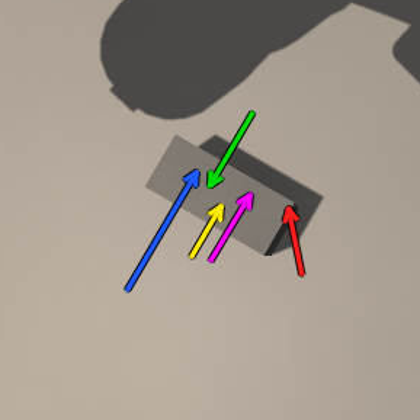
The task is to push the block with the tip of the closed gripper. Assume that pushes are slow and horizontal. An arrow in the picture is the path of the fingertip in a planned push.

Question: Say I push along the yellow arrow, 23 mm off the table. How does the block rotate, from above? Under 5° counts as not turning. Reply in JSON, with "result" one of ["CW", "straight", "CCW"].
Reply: {"result": "straight"}
